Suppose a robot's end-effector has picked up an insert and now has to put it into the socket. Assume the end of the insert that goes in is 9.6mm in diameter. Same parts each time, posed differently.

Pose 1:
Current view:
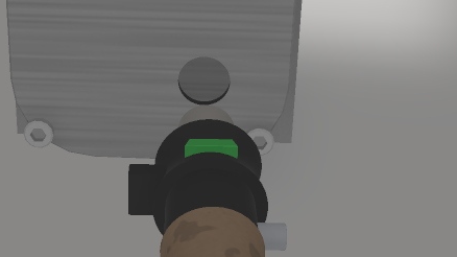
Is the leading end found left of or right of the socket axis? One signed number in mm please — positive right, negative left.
0.8
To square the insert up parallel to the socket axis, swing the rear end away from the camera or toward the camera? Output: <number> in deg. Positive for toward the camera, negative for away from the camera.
1.0
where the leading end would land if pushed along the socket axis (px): x=208, y=65
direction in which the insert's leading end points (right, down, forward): [0.03, -0.44, 0.90]

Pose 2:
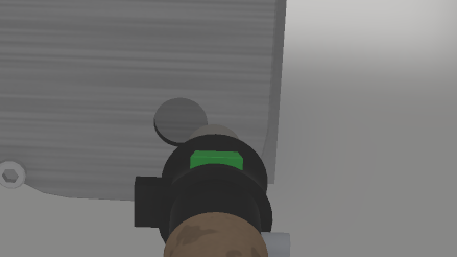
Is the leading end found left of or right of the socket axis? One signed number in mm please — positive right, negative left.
6.4
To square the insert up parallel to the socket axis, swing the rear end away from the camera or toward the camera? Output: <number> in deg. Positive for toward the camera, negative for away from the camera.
-2.5
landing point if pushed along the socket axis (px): x=216, y=102
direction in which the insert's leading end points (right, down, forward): [0.06, -0.37, 0.93]

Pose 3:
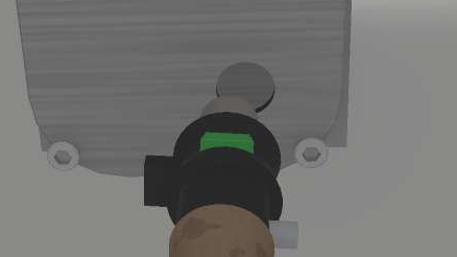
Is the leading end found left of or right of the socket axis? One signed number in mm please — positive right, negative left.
-2.7
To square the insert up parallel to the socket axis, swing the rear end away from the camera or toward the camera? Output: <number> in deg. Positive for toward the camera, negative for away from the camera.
0.5
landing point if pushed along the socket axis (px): x=229, y=95
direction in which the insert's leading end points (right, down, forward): [0.10, -0.47, 0.88]
